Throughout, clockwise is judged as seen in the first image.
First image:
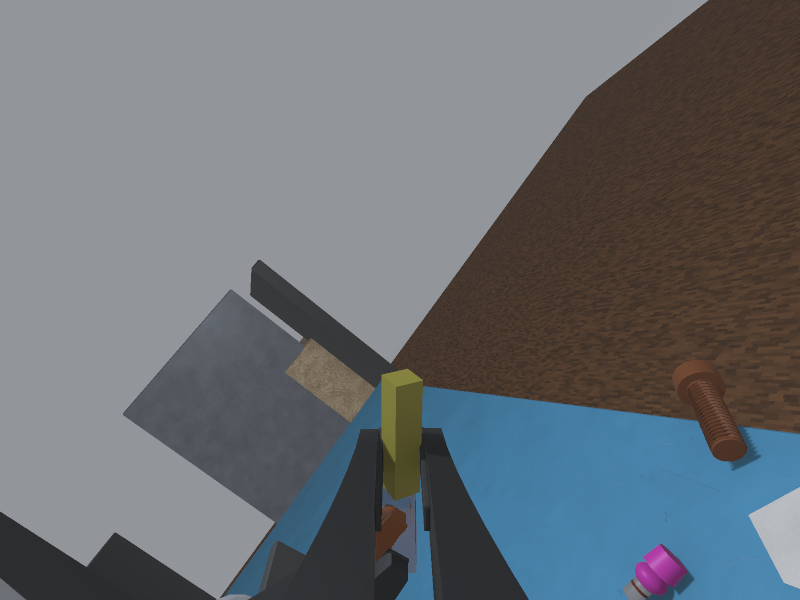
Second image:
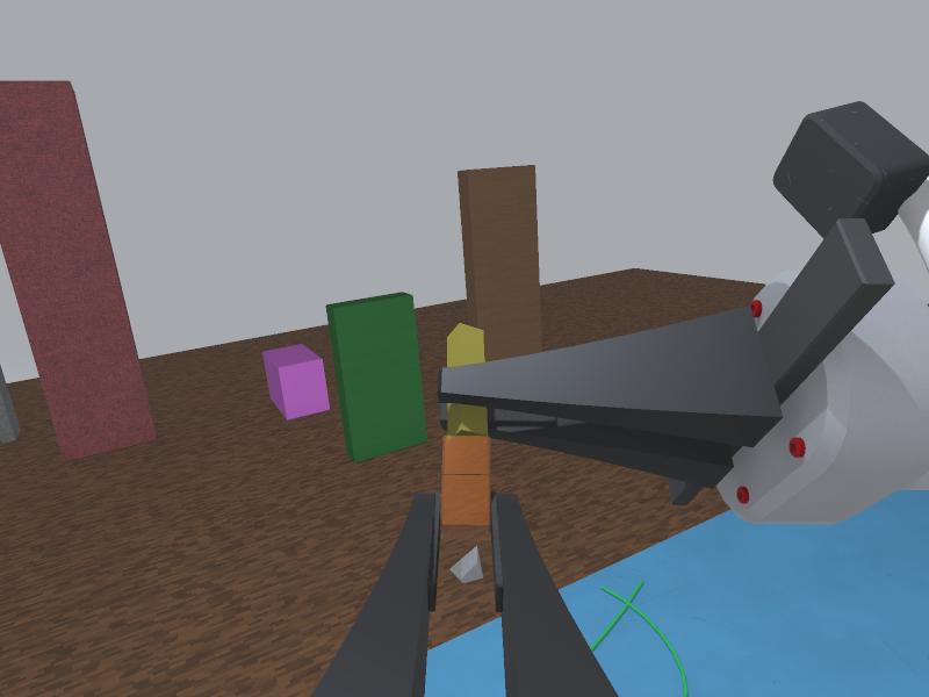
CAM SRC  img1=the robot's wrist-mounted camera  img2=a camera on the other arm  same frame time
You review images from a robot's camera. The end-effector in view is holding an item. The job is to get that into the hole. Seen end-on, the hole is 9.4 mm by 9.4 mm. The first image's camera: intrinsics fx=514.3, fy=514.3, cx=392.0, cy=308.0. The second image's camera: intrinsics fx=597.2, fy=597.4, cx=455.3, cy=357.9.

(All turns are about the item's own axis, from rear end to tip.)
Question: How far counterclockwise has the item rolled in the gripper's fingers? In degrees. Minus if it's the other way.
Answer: +29
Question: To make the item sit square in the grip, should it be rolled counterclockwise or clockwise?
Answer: Clockwise
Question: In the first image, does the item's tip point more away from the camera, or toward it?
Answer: Away
